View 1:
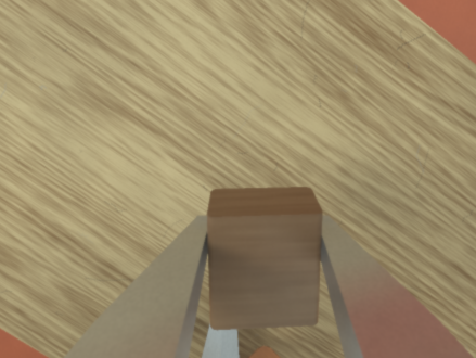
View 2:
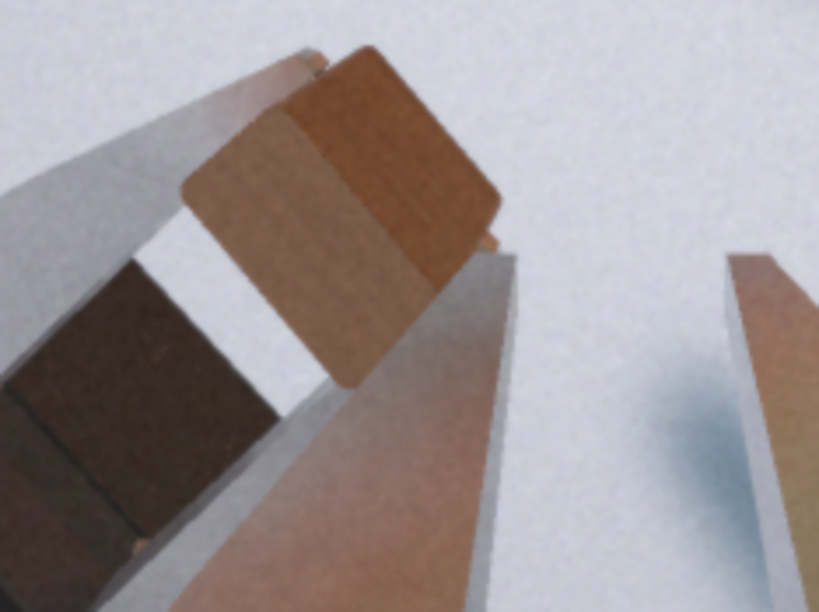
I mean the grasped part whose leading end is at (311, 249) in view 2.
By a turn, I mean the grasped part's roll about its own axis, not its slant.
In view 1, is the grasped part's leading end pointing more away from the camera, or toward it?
Away
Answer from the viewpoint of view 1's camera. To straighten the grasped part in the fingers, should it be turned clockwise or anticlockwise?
Clockwise
